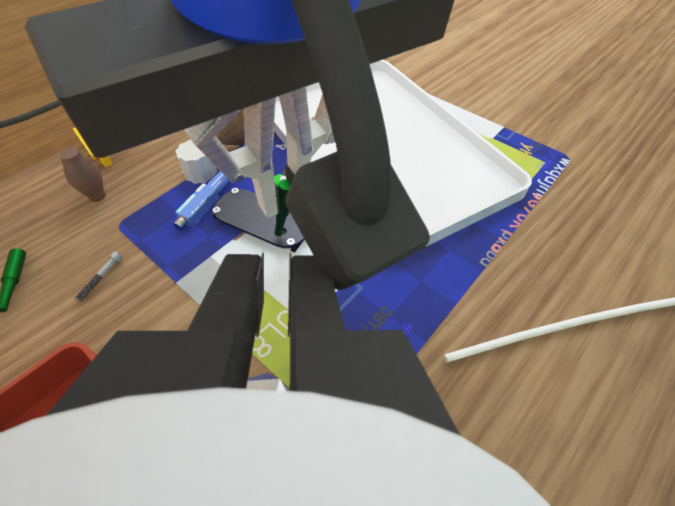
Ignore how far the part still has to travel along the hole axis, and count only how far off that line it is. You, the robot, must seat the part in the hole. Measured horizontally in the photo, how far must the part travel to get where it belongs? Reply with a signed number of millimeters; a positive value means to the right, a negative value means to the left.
+2.8 mm
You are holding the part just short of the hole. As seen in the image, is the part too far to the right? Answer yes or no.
No
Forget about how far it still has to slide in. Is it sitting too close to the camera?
Yes
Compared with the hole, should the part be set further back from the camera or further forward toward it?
Further back
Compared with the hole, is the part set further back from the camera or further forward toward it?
Further forward
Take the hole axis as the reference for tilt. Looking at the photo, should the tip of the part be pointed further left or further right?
It should be pointed further right.
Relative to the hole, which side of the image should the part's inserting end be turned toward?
Right
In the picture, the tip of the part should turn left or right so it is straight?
right
